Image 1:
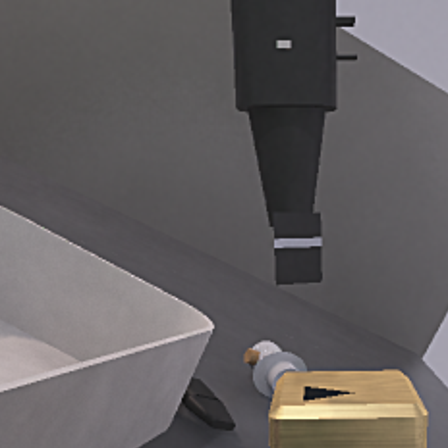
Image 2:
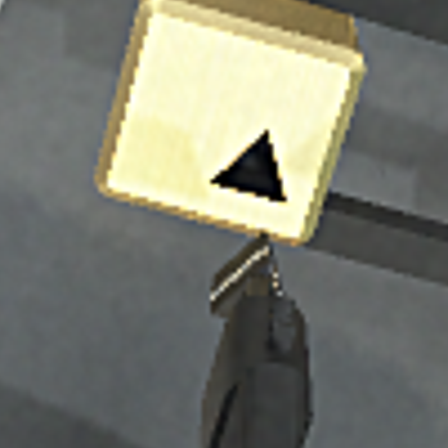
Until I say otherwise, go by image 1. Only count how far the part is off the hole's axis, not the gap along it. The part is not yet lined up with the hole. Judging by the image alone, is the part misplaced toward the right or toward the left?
Toward the left

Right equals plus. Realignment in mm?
6.1 mm

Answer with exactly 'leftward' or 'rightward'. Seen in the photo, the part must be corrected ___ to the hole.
rightward

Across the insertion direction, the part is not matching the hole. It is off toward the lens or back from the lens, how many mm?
Toward the lens, 1.6 mm.

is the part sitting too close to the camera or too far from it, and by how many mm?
too close to the camera, 1.6 mm
